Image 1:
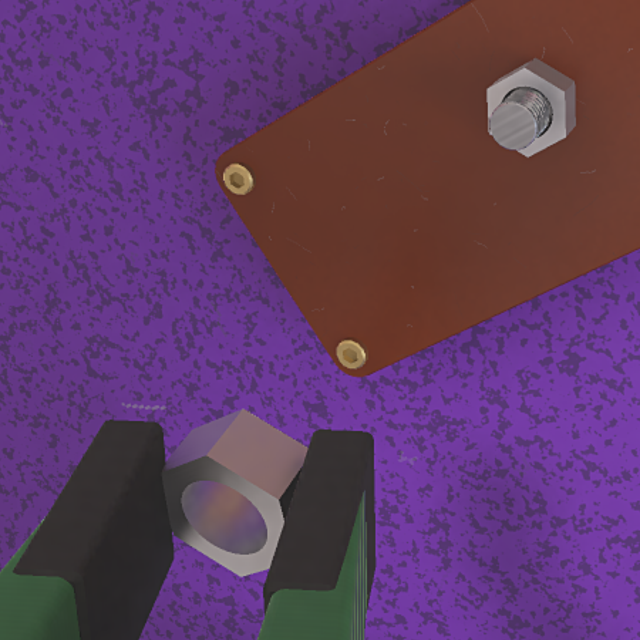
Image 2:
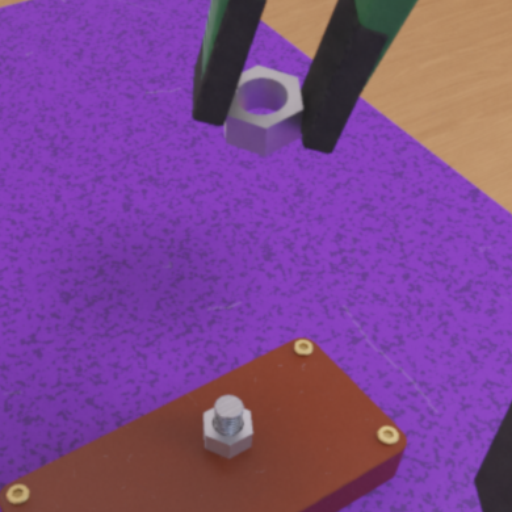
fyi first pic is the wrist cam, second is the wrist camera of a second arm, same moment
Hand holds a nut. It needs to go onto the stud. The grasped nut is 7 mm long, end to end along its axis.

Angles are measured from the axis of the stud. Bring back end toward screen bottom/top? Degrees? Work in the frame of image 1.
Toward screen top, 10.5°

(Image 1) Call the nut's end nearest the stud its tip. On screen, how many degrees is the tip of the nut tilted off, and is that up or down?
10.5°, up

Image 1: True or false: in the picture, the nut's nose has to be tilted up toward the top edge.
False

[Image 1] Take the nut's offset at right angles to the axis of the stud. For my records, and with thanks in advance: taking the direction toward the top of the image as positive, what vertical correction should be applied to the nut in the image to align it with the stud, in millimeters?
+6 mm

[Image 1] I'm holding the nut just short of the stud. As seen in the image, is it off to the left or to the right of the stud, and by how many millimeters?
To the right, 2 mm

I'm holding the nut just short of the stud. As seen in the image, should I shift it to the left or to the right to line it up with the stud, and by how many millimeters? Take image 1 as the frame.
To the left, 2 mm

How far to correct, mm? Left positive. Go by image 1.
2 mm
